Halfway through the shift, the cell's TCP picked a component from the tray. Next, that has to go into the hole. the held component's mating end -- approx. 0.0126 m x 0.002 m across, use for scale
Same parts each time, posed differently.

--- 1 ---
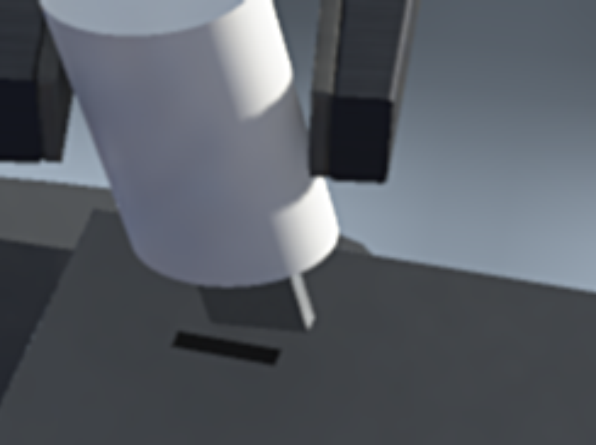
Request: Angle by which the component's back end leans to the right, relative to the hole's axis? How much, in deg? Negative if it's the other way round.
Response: -7
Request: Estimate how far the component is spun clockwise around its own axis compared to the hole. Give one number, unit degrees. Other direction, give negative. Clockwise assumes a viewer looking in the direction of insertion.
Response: 0
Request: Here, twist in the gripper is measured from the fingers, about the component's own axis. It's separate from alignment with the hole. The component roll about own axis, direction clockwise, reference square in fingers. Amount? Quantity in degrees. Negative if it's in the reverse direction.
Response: 14
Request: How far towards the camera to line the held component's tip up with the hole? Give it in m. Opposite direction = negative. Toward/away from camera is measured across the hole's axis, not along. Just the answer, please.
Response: -0.002
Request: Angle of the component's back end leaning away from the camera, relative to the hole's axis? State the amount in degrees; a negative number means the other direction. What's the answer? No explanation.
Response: 3
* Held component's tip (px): (262, 322)
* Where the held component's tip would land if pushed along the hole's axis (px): (267, 355)

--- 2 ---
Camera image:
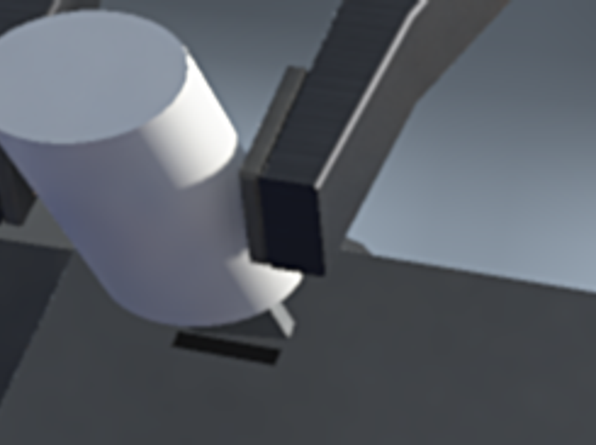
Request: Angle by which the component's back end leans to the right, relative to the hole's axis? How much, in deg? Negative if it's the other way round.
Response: -13
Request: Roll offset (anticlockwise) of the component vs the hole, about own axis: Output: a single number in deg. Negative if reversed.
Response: 1
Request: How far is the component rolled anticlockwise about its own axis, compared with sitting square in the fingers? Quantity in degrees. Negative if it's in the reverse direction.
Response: 1
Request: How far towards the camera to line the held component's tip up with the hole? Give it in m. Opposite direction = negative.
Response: -0.004
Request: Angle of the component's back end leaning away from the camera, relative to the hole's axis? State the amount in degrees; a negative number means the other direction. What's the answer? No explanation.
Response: -8
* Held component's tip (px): (243, 329)
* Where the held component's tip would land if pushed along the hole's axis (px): (250, 370)

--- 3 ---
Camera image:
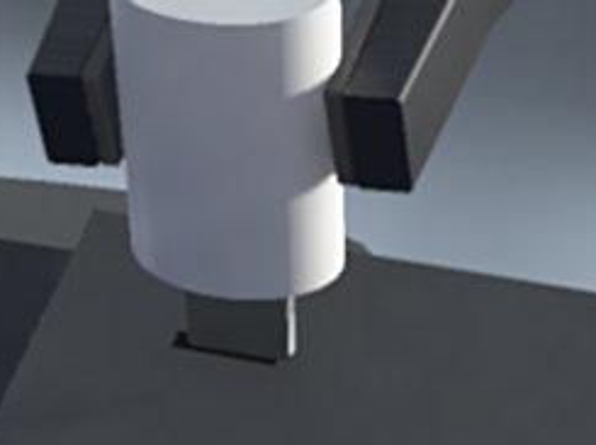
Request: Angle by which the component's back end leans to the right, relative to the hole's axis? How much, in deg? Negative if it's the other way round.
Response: 5
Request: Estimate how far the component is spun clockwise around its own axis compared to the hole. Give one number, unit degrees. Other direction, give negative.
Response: -2
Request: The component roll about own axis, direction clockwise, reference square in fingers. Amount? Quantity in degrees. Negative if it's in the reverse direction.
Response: 0
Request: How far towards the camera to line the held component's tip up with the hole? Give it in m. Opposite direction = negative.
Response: -0.002
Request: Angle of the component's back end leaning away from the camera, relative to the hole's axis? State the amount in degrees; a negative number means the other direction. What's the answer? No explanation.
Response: 6
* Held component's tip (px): (241, 347)
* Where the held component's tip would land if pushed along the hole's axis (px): (243, 359)

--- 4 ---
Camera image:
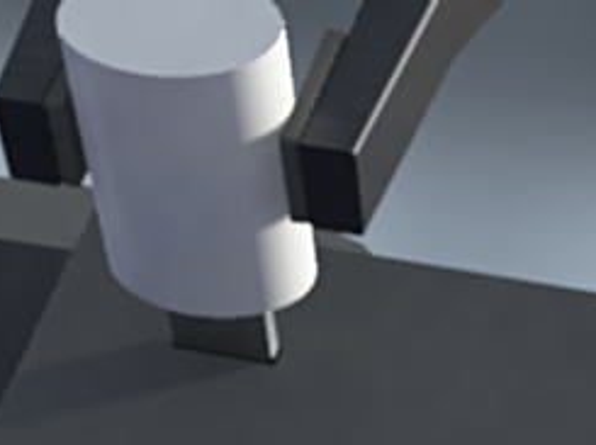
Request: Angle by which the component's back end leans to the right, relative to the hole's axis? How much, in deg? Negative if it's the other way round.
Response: 0
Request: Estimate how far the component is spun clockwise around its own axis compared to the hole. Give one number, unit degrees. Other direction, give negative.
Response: 0
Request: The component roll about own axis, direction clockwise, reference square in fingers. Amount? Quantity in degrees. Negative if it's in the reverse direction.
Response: 0
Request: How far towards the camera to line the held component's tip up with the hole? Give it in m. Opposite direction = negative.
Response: 0.000
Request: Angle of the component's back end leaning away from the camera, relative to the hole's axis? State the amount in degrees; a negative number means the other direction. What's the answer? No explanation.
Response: 0
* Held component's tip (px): (225, 347)
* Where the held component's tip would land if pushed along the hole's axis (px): (225, 348)

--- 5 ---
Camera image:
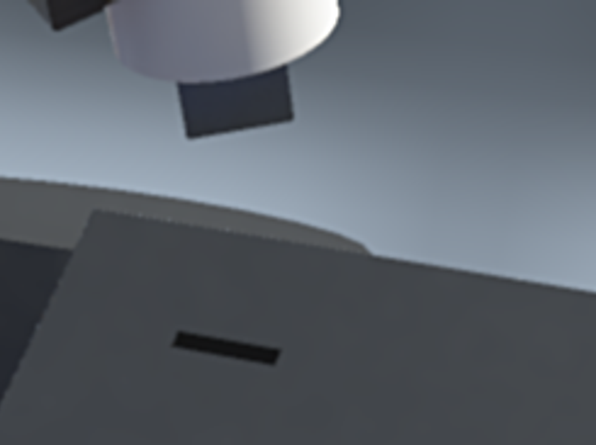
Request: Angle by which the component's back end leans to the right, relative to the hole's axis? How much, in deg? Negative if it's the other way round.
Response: 0
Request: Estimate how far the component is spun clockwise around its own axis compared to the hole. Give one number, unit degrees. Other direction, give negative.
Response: -26
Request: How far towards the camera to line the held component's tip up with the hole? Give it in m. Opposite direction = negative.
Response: 0.011
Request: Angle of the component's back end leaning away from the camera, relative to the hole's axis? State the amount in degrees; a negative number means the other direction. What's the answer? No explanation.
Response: 0
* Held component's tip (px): (239, 125)
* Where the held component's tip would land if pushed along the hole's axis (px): (262, 272)

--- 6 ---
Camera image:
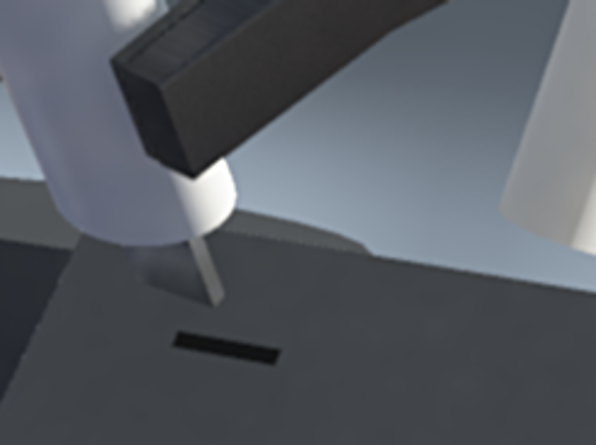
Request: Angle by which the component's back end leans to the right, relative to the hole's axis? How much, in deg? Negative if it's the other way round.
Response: -9
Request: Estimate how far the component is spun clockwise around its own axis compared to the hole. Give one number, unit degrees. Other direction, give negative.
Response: 19
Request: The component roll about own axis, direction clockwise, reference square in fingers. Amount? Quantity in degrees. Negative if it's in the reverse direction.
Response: -8
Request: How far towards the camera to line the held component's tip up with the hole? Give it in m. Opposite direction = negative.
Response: 0.000
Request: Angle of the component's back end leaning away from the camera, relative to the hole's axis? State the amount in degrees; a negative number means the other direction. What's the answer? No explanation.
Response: 8
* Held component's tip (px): (180, 289)
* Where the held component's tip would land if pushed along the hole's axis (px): (193, 356)

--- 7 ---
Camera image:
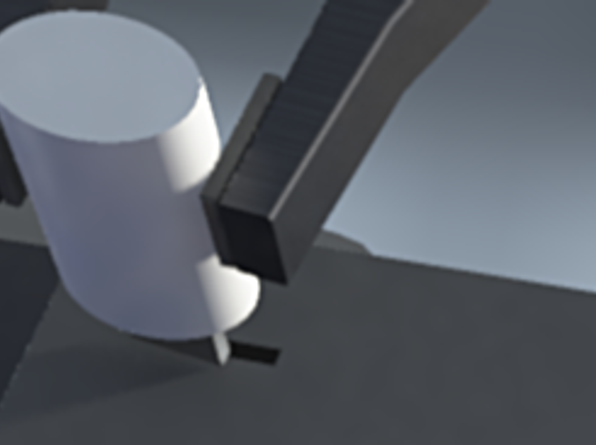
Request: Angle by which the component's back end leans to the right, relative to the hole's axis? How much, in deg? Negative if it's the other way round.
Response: -4
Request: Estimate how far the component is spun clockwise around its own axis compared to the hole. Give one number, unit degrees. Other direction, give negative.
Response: 8
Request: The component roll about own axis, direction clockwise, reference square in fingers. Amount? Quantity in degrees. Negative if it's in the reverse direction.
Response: 1
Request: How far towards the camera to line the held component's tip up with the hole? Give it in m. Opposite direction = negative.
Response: 0.001
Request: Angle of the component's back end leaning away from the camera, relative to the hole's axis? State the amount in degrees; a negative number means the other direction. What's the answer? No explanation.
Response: -7
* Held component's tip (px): (180, 345)
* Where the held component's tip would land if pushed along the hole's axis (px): (180, 347)

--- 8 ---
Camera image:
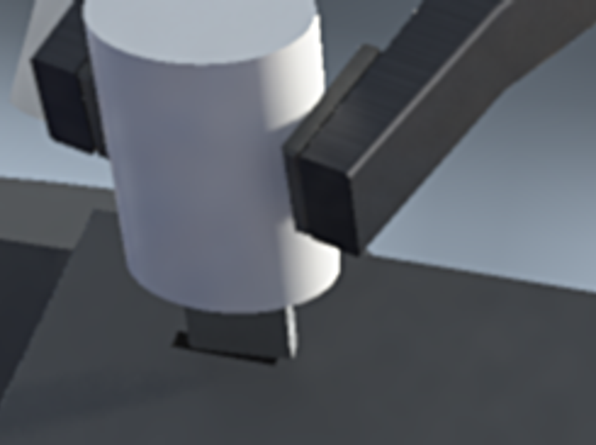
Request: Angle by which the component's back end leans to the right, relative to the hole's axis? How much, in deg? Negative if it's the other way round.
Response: 1
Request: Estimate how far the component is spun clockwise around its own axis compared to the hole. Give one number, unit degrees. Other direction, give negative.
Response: -5
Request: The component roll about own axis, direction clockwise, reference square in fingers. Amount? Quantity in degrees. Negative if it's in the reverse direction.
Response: -19
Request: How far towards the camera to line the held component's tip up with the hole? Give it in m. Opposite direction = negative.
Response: -0.001
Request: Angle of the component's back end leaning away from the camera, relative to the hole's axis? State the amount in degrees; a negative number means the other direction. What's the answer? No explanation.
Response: 1
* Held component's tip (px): (243, 347)
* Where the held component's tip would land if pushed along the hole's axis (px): (244, 354)
